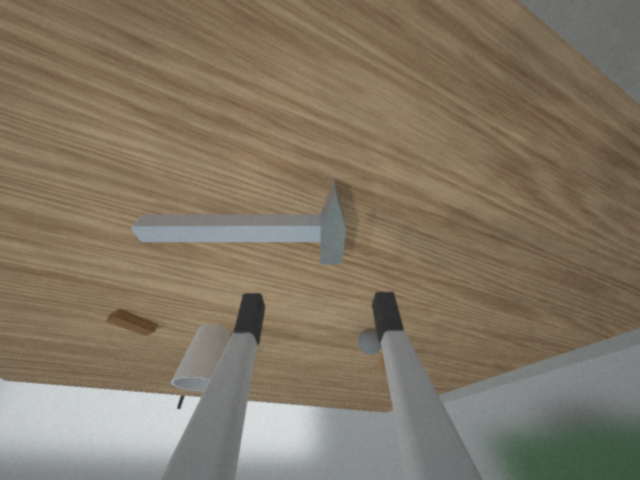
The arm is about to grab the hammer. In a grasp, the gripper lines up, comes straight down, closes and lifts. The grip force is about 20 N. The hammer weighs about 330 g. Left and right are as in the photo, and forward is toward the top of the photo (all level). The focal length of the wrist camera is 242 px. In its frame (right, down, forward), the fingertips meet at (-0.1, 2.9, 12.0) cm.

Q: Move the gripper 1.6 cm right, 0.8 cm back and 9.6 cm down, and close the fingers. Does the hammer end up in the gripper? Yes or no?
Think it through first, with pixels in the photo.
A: Open fingertips: (303, 199) and (370, 199)
Their height above the table: 2.6 cm
Way in: clear.
Between the pads: nothing. They close 0.3 cm short of it.
Answer: No
